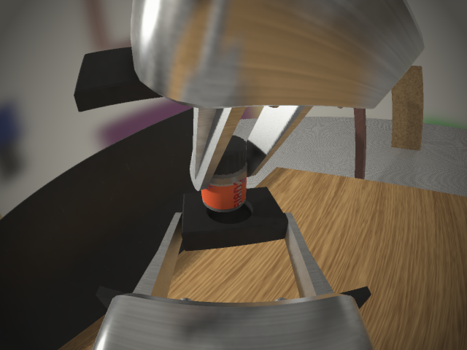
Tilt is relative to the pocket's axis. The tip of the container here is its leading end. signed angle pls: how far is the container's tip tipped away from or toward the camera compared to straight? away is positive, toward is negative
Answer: +8.7°

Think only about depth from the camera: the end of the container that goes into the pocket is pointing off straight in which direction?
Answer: Away from the camera

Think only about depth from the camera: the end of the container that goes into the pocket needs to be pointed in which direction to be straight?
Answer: Toward the camera

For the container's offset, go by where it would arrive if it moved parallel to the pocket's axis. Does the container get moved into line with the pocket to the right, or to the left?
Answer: right

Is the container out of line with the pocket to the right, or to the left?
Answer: left

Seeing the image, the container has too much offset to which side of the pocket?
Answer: The left

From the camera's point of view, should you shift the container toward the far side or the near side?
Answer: The near side
